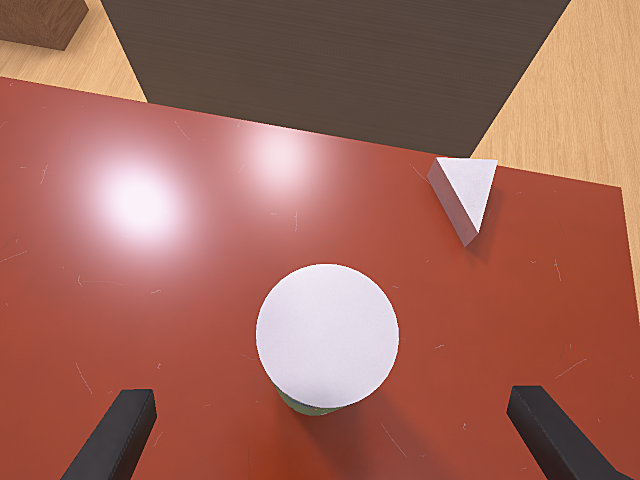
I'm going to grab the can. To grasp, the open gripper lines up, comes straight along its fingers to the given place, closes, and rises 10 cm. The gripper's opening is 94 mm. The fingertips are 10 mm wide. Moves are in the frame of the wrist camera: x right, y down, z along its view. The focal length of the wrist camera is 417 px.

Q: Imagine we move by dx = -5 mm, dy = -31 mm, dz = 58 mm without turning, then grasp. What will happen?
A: It slips out of the fingers as they lift.

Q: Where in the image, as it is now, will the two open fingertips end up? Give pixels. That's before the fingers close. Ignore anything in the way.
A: [199, 269] and [431, 270]

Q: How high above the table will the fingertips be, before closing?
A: 130 mm
